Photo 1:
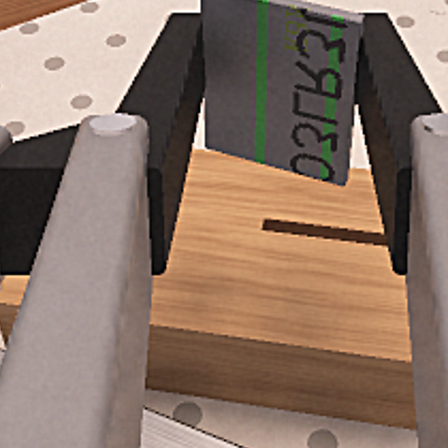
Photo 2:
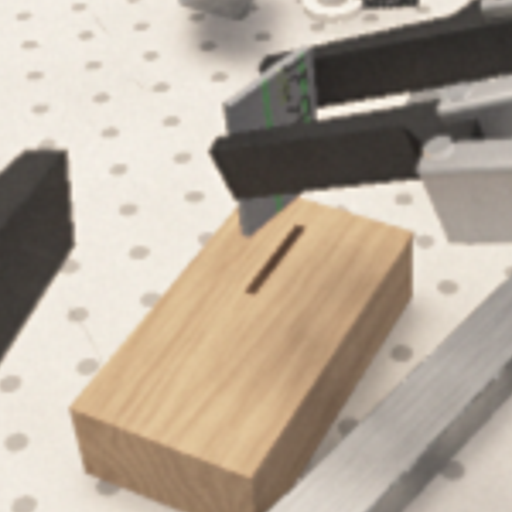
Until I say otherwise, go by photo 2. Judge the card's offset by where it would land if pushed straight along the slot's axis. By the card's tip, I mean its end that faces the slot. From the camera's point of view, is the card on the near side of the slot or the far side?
The near side.
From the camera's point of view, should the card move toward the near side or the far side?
Toward the far side.
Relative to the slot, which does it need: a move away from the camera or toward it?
away
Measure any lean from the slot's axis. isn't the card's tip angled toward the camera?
yes
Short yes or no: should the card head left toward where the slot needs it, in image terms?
Yes
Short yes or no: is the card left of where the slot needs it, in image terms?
No
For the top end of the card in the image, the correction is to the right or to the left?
right
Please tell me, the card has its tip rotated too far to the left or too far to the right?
Too far to the right.
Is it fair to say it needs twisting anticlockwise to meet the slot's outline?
Yes
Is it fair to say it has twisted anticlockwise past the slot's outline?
No
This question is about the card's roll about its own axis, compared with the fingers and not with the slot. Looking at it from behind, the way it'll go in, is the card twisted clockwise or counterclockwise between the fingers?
clockwise
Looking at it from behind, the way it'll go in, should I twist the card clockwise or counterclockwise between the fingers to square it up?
counterclockwise
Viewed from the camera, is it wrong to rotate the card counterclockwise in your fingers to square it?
No
